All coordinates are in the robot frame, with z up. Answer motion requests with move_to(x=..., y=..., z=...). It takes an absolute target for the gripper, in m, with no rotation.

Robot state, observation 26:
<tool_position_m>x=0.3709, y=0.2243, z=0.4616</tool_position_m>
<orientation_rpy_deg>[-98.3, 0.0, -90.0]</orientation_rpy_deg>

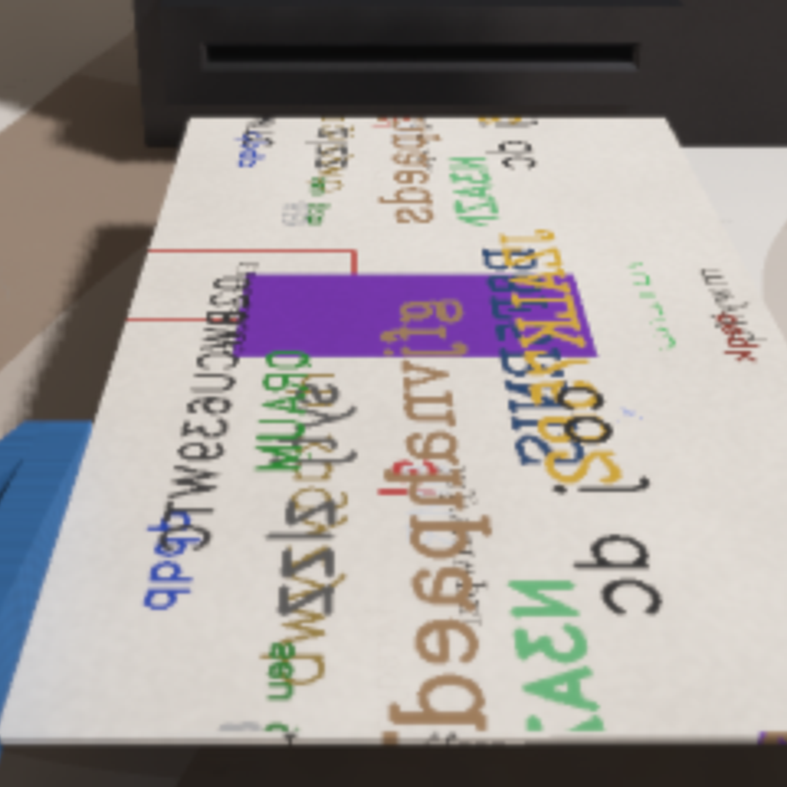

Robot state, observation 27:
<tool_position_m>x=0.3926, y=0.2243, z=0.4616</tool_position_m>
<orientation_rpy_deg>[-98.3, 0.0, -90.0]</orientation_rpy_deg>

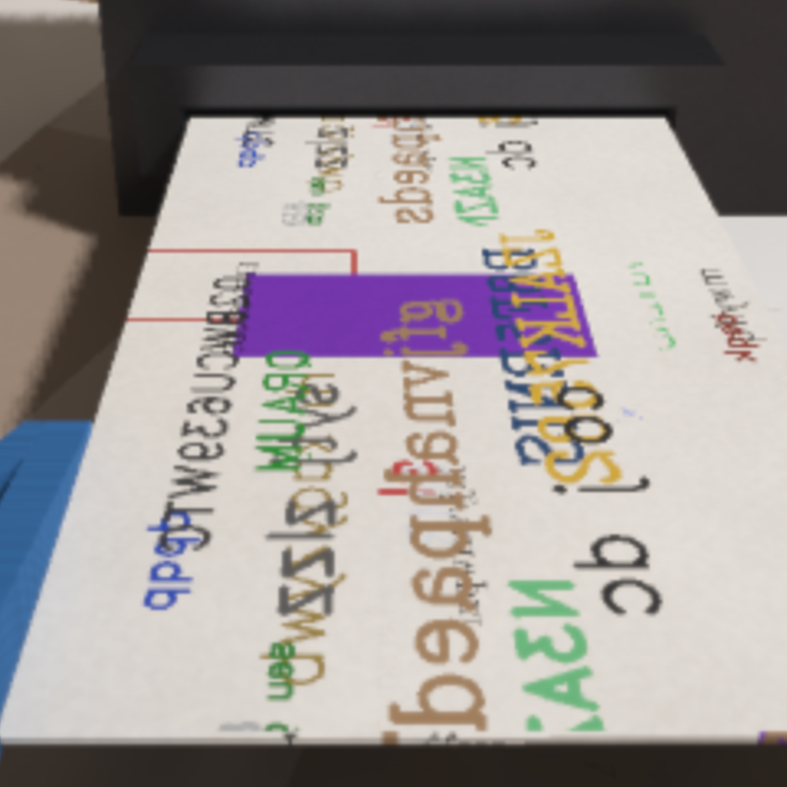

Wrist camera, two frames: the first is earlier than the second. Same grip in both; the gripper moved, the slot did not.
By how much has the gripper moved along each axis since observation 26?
x=0.0217, y=0.0000, z=0.0000
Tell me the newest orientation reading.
[-98.3, 0.0, -90.0]
